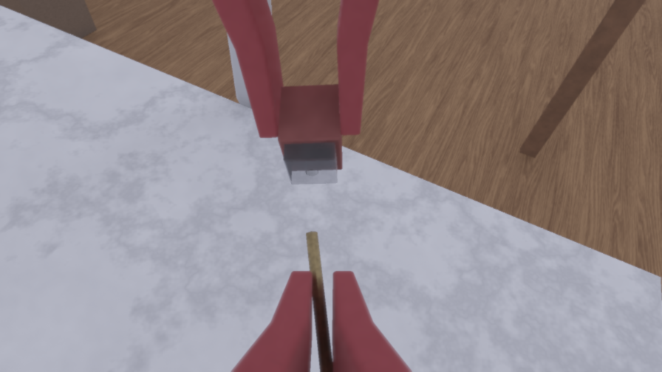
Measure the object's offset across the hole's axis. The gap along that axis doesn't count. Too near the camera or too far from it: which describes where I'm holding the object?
Too far from it.
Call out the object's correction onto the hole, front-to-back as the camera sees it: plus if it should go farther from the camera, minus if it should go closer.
-2.5 mm
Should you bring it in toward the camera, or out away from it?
In toward the camera
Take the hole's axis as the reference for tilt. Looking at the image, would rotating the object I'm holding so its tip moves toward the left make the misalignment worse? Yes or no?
Yes
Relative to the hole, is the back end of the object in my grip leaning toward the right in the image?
Yes
